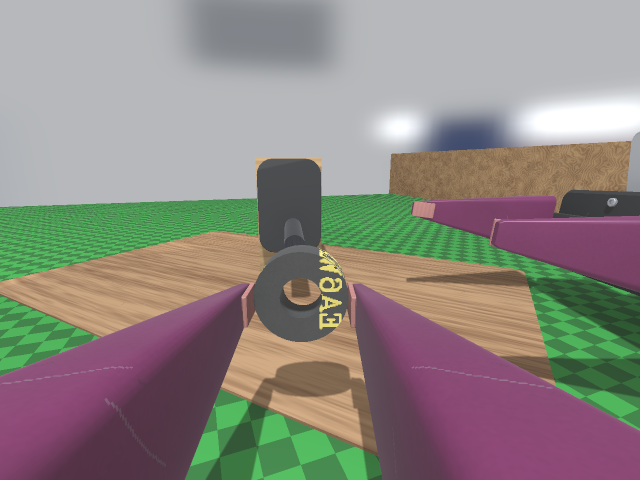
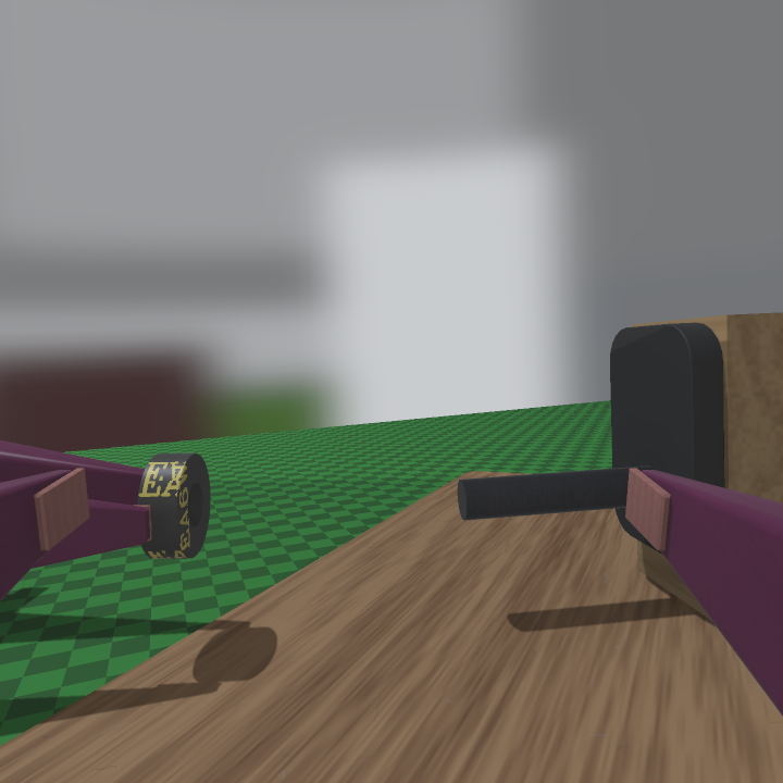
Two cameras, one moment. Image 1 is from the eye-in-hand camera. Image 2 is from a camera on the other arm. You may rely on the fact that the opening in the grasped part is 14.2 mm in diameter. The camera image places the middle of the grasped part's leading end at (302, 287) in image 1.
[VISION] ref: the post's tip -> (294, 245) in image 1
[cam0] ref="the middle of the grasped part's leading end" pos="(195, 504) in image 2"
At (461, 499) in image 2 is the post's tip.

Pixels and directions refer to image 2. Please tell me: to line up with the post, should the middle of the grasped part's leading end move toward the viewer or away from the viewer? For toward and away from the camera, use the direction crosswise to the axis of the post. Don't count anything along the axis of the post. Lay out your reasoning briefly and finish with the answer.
Image 2: leading end at (195, 504), post at (461, 499)
Image 1: leading end at (302, 287), post at (294, 245)
Let g be the gap along the axis, d the offset away from image 2's camera, and s the offset downward in image 2
s ≈ -4.7 mm
In image 2 it looks 81.5 mm out along the axis: 0.98 g + 0.21 d = 81.5
In image 1 it looks 1.5 mm across the axis (right is positive): -0.98 d + 0.17 s = 1.5
Solving: g = 83.7 mm, d = -2.3 mm
=> away
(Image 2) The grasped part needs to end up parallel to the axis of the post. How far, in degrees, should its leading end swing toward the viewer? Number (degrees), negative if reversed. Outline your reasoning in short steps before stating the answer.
If it were straight, the grasped part would be seen about 103° from end-on
It's seen about 108° from end-on
Its back end leans 108 - 103 = 5° away from the viewer, so its leading end points toward the viewer
=> -5
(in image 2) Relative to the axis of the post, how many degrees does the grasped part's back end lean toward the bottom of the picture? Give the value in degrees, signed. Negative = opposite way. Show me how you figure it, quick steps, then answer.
Leading end at (195, 504)
10 mm back along its center line: (162, 505)
If it were straight, that would be at (161, 507)
The difference has a component of 2.0 px toward the top of the picture
At about 3.31 px/mm, that's 2.0 / 3.31 = 0.6 mm
Its back end leans asin(0.6 / 10) = 3° that way, so its leading end points toward the bottom of the picture
=> -3
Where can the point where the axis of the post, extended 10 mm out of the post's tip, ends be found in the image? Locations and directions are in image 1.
(295, 249)
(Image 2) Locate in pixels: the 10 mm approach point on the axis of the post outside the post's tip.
(431, 502)
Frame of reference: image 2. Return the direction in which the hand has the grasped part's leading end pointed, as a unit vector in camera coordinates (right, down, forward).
[1.00, -0.01, 0.01]
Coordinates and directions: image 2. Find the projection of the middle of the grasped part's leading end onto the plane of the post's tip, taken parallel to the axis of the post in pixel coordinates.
(462, 485)
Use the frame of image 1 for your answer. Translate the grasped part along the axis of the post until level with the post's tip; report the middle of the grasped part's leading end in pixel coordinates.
(296, 237)
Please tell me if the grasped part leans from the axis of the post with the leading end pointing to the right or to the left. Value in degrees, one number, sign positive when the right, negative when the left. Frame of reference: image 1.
6
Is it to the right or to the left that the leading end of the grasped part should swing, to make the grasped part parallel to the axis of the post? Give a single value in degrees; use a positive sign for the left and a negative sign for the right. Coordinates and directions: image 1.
6
